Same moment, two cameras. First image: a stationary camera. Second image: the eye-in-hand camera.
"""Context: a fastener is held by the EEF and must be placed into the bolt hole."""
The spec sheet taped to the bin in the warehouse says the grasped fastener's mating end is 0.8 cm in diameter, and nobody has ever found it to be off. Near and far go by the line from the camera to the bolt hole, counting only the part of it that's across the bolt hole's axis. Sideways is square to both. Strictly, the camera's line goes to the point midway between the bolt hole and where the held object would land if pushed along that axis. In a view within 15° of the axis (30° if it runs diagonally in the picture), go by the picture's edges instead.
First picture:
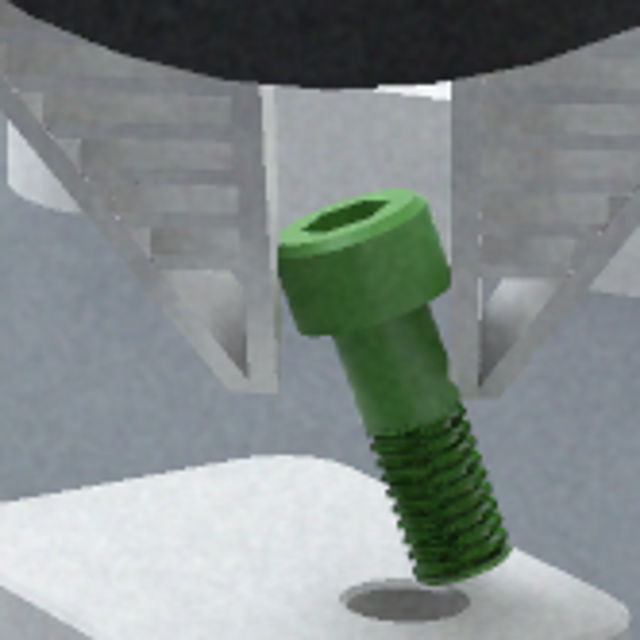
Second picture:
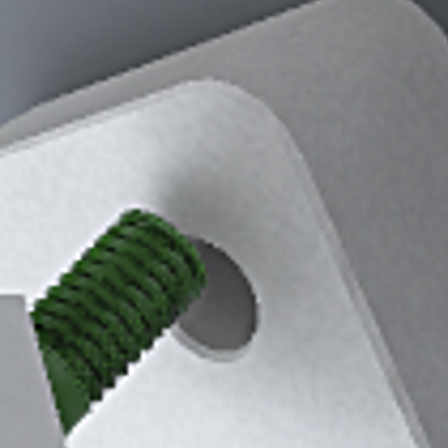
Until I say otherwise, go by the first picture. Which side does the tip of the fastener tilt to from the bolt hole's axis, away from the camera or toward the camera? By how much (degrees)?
Toward, 2 degrees

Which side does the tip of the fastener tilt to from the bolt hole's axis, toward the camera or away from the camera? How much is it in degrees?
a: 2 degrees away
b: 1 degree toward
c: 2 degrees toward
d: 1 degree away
c

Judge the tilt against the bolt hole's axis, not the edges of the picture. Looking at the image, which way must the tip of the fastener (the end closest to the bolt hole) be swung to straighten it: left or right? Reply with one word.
left

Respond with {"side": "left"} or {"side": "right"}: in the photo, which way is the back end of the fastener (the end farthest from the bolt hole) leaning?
{"side": "left"}
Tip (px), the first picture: (464, 565)
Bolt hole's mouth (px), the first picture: (404, 600)
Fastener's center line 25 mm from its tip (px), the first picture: (361, 263)
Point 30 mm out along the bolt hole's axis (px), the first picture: (414, 220)
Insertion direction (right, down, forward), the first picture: [0.02, 0.95, 0.31]
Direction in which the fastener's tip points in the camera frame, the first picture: [0.34, 0.91, 0.22]
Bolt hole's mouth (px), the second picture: (203, 299)
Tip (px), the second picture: (165, 250)
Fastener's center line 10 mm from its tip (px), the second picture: (71, 347)
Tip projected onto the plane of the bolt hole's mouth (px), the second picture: (185, 236)
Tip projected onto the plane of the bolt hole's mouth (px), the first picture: (463, 594)

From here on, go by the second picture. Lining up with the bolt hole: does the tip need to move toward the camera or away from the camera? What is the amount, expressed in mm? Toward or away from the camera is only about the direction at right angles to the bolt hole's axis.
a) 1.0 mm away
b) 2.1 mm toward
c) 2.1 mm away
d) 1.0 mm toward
c

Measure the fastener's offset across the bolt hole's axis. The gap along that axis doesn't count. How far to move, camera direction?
2.1 mm away from the camera.
